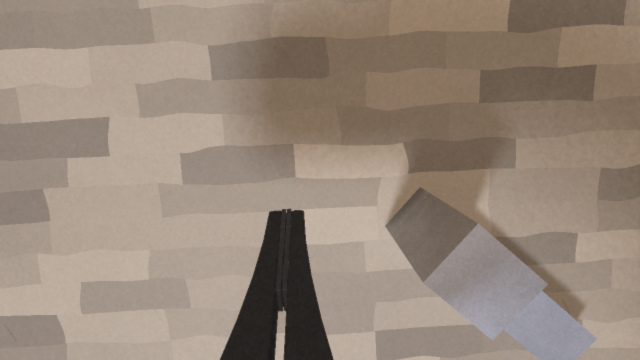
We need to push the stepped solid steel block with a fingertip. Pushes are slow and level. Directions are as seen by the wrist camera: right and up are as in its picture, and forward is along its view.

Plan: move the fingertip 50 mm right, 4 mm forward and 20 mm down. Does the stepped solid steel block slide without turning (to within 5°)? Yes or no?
Yes
